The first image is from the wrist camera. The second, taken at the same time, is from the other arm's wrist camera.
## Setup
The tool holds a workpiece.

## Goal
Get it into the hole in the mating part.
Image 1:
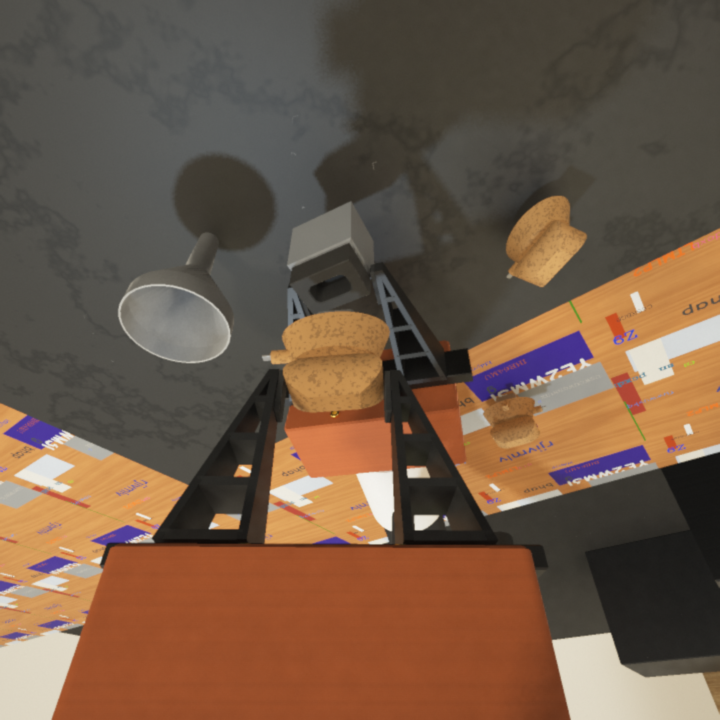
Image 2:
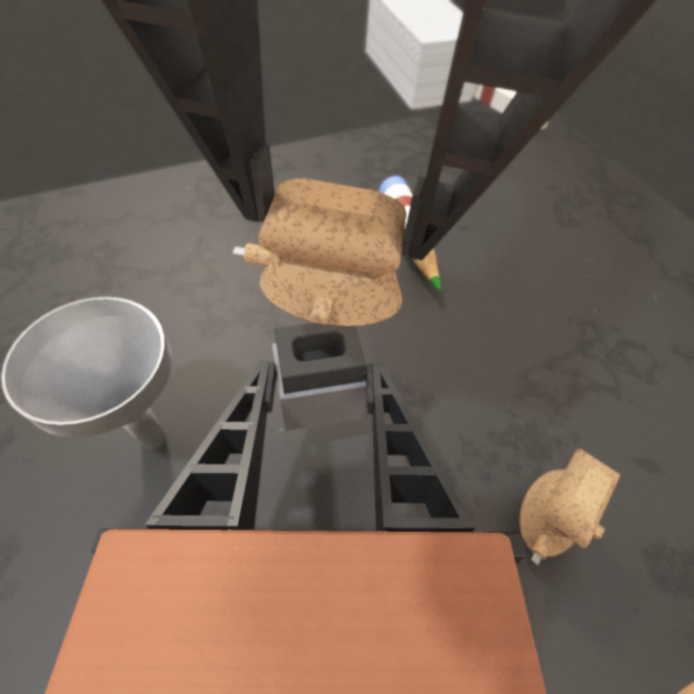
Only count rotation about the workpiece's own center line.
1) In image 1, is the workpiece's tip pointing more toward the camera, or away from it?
Away
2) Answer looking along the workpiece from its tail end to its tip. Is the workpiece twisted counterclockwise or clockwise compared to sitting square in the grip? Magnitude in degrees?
Counterclockwise, 6°
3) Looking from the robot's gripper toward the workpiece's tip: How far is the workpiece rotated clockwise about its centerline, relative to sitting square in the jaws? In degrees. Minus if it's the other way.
-6
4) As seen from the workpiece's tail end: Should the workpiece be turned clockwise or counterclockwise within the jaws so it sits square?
Clockwise
